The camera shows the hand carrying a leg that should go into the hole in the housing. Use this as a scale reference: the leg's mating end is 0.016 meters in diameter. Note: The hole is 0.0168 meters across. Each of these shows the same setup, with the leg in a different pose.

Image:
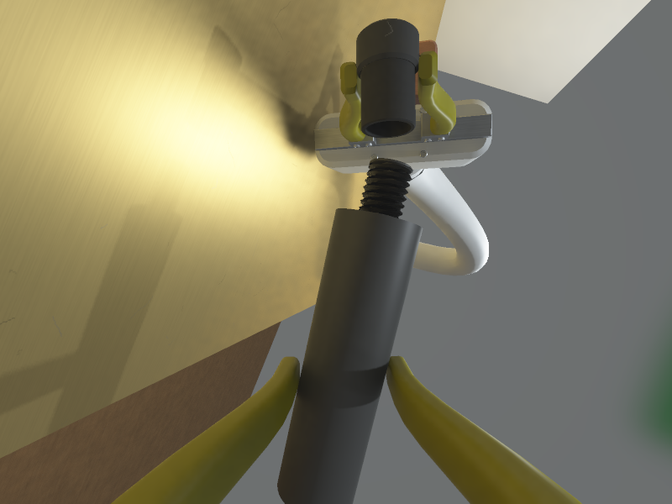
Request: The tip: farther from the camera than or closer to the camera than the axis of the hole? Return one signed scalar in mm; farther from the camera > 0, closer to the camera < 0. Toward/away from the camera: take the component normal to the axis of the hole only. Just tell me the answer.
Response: -6

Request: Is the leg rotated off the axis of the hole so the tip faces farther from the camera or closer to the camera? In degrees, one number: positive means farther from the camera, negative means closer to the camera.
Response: 2.5

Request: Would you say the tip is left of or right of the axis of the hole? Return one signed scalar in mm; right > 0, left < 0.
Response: 1

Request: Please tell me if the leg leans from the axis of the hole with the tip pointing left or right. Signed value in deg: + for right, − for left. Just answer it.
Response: 13.5

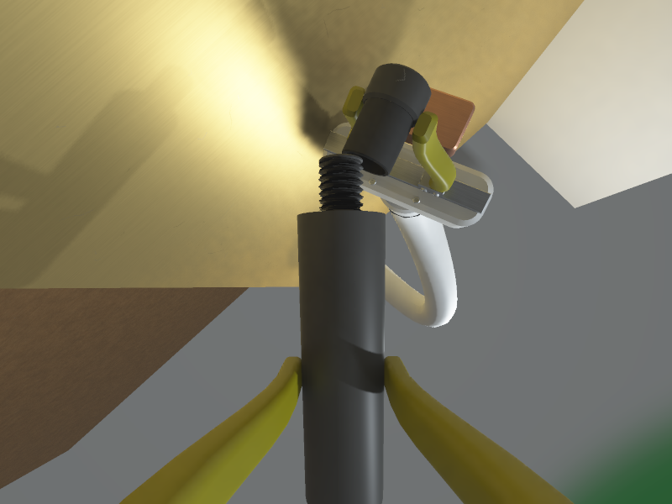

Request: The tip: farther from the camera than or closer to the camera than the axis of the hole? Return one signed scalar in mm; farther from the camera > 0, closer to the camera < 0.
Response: -8

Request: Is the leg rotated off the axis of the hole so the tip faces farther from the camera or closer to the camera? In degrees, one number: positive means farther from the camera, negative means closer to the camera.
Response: 2.0

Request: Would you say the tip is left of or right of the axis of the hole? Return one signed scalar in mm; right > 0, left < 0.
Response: -9

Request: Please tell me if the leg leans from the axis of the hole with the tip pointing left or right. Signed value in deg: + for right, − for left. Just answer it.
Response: -25.8

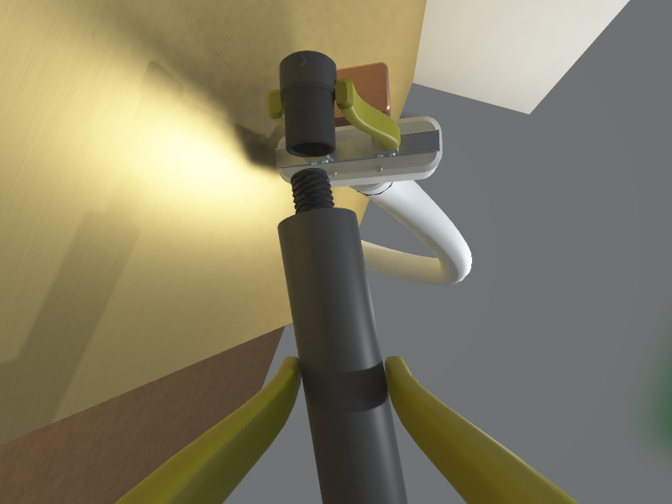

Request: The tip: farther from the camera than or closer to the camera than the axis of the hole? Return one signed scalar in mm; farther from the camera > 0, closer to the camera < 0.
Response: 1

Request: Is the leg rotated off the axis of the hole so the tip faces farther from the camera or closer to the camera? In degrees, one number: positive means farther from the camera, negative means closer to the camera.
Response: 11.1

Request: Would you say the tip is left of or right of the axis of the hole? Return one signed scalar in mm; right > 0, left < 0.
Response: -1

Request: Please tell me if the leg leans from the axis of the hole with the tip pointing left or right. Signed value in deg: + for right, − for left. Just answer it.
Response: -7.0

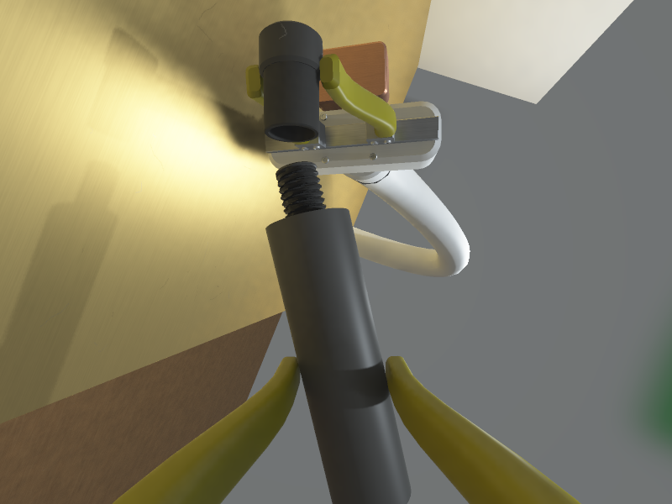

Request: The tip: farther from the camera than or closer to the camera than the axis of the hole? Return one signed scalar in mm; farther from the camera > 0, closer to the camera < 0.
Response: 2

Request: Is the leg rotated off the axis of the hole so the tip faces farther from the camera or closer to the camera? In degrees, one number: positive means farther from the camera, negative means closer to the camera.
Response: 6.1

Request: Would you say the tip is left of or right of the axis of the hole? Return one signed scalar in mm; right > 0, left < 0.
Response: 1

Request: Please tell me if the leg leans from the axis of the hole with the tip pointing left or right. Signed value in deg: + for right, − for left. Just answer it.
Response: -12.1

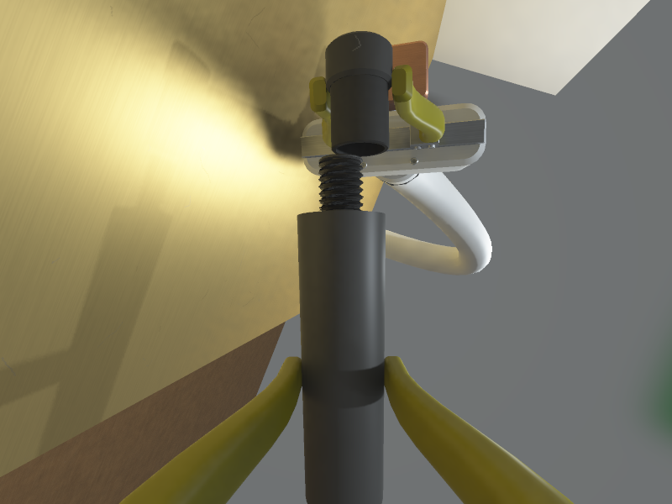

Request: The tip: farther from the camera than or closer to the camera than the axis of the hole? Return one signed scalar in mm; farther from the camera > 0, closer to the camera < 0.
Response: 2

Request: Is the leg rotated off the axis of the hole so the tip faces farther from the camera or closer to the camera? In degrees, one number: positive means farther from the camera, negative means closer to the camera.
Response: 1.1

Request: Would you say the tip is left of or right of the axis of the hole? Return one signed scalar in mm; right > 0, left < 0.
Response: -7

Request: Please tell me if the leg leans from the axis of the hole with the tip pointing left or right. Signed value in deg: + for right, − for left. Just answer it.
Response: 0.3

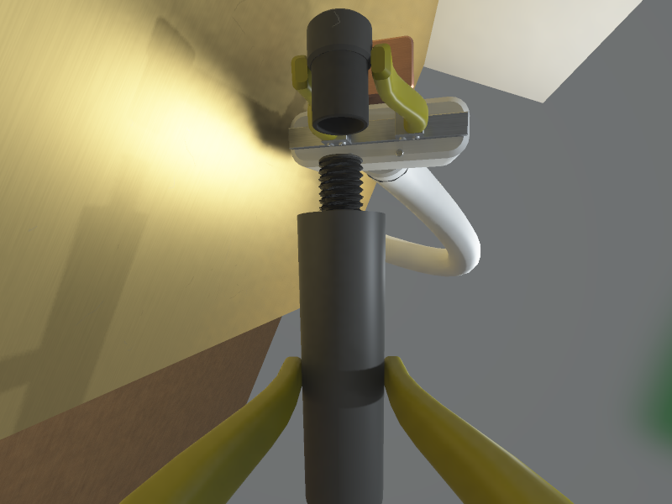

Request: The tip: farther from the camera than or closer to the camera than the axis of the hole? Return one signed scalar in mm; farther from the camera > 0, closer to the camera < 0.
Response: 0

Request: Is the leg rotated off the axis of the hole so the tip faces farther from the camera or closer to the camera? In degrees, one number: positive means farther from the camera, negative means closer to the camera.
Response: 0.0

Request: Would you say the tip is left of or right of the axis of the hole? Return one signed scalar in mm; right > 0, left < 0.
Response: 0

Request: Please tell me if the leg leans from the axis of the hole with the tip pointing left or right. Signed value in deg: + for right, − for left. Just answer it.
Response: 0.0
